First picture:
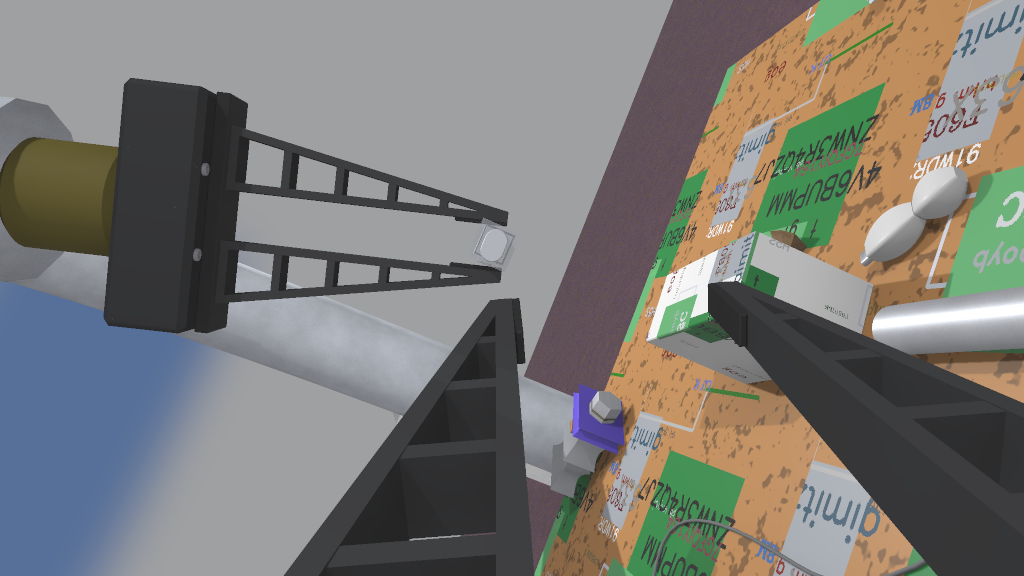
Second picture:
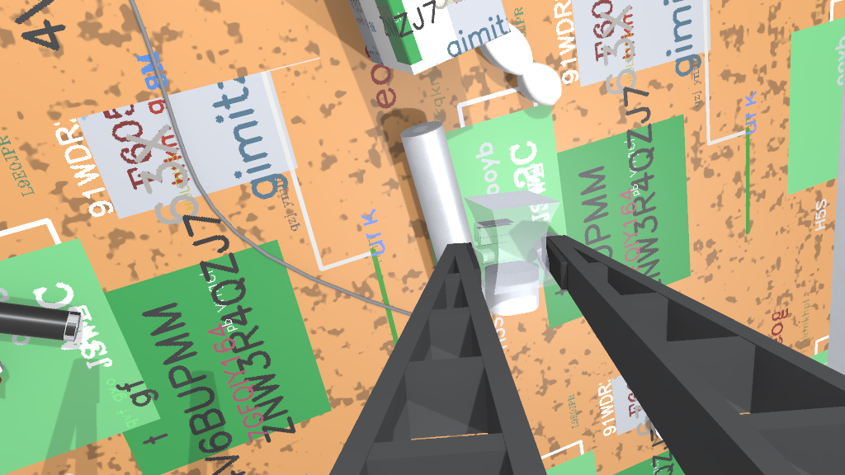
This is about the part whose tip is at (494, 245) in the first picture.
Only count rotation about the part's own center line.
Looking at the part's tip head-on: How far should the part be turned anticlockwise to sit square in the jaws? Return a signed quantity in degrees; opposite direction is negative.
17

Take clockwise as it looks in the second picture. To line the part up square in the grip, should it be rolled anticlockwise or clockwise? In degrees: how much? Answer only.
17 degrees clockwise
